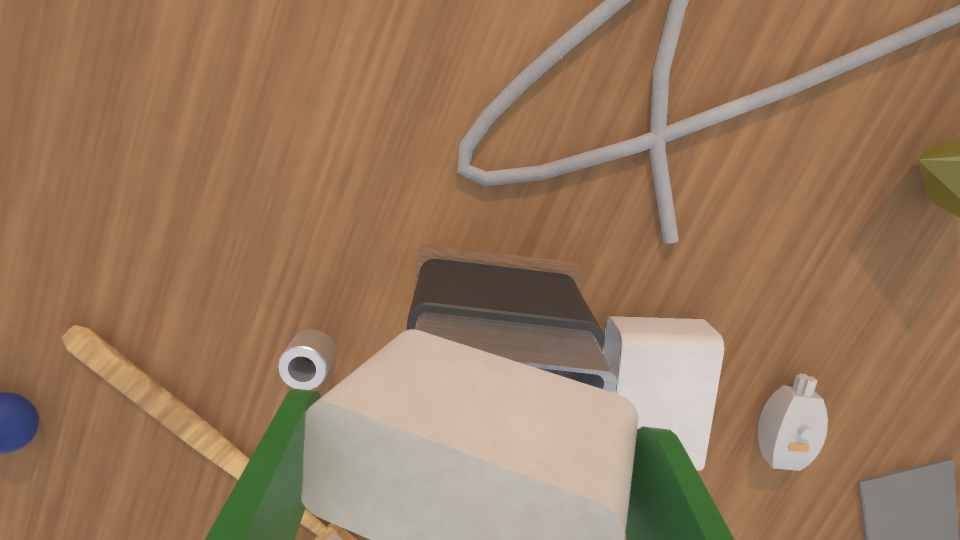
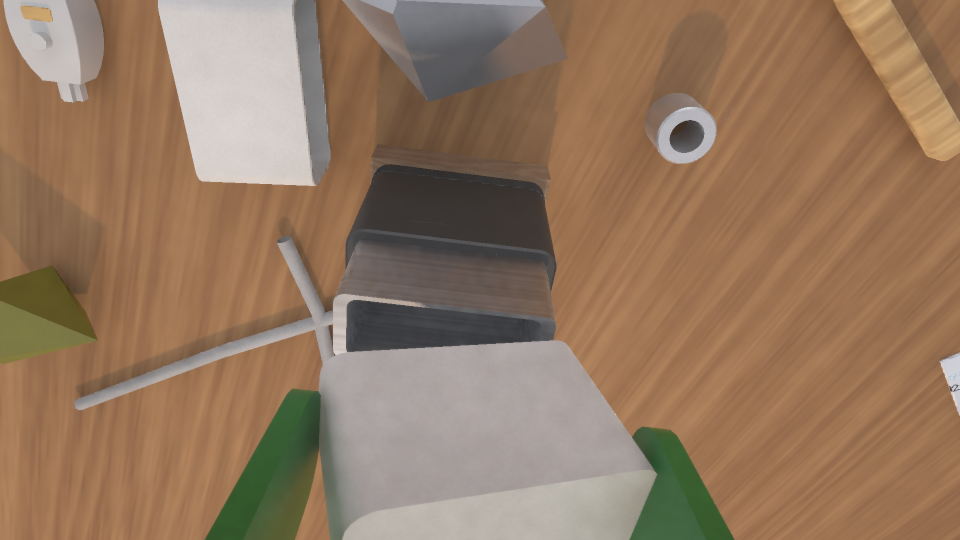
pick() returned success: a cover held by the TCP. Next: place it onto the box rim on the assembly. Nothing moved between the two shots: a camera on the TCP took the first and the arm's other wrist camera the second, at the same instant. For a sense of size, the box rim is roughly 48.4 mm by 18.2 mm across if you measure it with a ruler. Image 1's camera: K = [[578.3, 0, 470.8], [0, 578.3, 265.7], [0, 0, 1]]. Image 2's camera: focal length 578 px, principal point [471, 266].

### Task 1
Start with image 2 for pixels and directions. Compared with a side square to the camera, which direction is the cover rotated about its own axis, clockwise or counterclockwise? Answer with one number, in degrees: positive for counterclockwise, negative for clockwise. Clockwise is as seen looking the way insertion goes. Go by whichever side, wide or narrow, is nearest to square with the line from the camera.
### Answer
-24.9
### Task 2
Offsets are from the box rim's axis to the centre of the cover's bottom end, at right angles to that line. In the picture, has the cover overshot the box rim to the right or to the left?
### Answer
It has overshot to the right.
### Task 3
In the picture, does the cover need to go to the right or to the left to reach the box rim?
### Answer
It needs to go to the left.
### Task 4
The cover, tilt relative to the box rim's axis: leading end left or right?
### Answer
left
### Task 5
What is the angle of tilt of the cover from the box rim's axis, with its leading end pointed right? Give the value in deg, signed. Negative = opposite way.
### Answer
-19.1
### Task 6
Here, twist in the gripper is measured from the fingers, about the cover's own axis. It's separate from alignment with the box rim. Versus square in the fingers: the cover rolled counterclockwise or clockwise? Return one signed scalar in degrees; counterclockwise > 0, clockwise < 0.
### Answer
-3.3
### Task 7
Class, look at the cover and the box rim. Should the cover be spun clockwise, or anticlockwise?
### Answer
anticlockwise
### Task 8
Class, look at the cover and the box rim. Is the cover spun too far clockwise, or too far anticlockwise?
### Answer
clockwise
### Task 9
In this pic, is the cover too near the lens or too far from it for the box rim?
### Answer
Too far
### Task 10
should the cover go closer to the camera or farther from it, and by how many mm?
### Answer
closer to the camera, 3.5 mm
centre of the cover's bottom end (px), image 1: [503, 407]
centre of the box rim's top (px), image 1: [509, 396]
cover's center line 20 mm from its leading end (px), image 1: [473, 460]
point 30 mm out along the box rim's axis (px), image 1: [520, 478]
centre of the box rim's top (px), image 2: [442, 339]
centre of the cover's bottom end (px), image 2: [449, 388]
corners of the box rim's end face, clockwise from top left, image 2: [332, 292], [558, 318], [542, 381], [333, 358]
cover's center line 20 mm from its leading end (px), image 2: [479, 464]
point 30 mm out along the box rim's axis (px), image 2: [430, 445]
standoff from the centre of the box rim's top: 11.5 mm
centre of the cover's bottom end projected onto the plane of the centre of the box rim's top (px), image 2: [452, 352]
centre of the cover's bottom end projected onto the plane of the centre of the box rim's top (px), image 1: [500, 382]
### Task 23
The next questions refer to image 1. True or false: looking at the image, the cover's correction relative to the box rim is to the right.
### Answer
True
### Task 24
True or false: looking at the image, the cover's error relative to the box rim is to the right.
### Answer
False
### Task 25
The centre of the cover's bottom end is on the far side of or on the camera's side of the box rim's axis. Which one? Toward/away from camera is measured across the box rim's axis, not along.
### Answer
camera's side
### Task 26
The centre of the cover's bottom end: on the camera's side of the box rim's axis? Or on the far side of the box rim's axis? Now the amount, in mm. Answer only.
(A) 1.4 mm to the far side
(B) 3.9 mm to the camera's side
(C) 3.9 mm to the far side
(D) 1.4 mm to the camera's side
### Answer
B
